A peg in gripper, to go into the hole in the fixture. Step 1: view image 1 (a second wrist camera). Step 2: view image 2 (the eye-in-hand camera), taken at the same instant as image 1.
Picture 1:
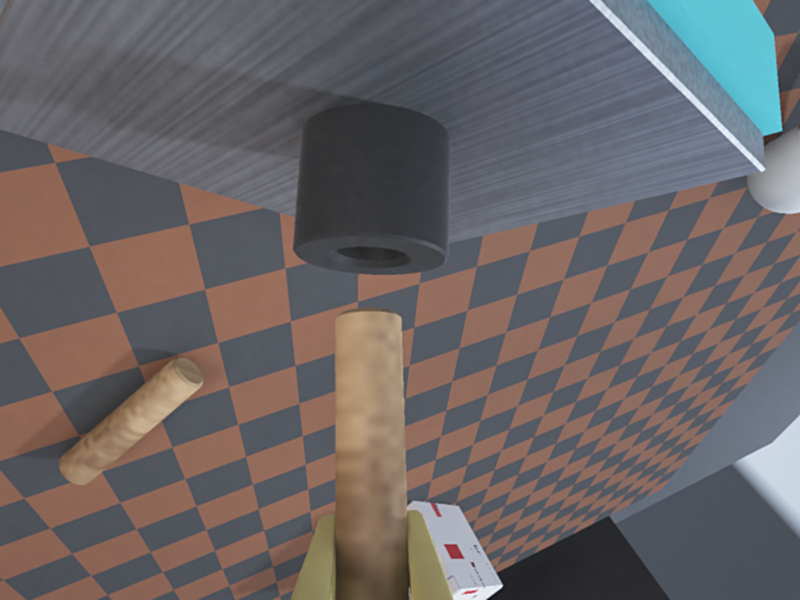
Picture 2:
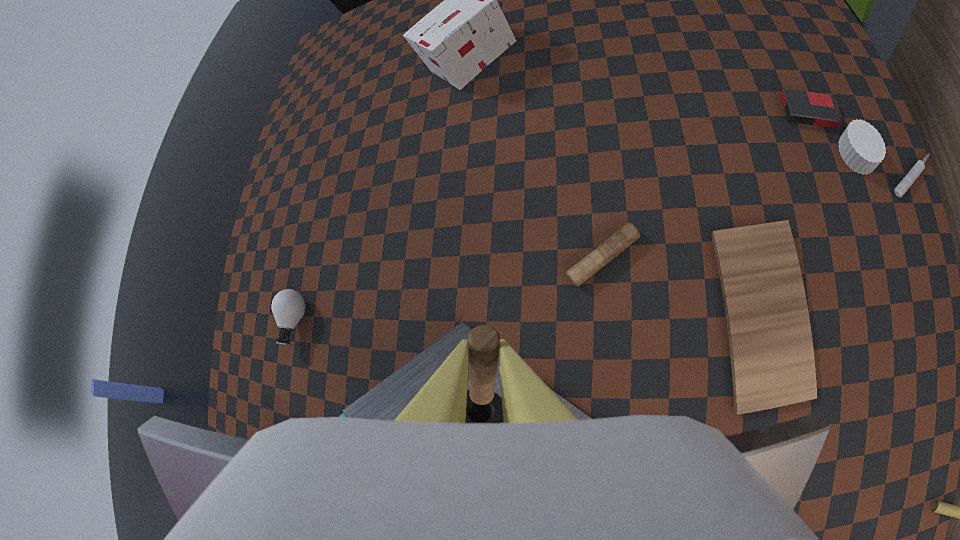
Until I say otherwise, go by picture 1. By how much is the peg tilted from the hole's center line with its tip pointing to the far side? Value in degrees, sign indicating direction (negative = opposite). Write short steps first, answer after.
Tip at [368, 314]
30 mm back along its center line: [371, 541]
If it were straight, that would be at [357, 538]
The difference has a component of 4.2 px to the near side
At about 1.65 px/mm, that's 4.2 / 1.65 = 2.5 mm
Its rear end leans asin(2.5 / 30) = 5° that way, so its tip points to the far side
Answer: +5
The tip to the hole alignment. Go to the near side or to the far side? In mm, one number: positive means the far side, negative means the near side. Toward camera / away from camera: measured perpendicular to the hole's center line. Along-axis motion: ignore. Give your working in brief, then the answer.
Picture 1: tip at [368, 314], hole at [370, 258]
Picture 2: tip at [481, 394], hole at [480, 410]
Let g be the gap along the axis, d the offset away from picture 1's camera, and s the offset to the right in picture 1
s ≈ 0.0 mm
In picture 1 it looks 8.0 mm out along the axis: 0.97 g + 0.25 d = 8.0
In picture 2 it looks 6.2 mm out along the axis: 0.45 g + 0.88 d - 0.11 s = 6.2
Solving: g = 7.4 mm, d = 3.3 mm
Answer: -3.3
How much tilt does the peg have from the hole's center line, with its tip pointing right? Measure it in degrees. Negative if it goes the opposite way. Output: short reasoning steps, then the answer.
Tip at [368, 314]
30 mm back along its center line: [371, 541]
If it were straight, that would be at [357, 538]
The difference has a component of 14.3 px right
At about 7.68 px/mm, that's 14.3 / 7.68 = 1.9 mm
Its rear end leans asin(1.9 / 30) = 4° that way, so its tip points left
Answer: -4
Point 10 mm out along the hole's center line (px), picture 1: [367, 329]
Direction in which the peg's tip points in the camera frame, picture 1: [-0.03, -0.96, 0.26]
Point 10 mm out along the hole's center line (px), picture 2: [482, 398]
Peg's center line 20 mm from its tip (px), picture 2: [482, 370]
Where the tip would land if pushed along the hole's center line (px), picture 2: [480, 403]
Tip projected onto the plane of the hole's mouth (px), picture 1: [370, 263]
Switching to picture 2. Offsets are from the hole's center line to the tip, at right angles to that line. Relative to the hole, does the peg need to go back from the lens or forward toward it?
Forward toward the lens, 3.2 mm.
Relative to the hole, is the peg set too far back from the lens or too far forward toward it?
Too far back from the lens, 3.2 mm.
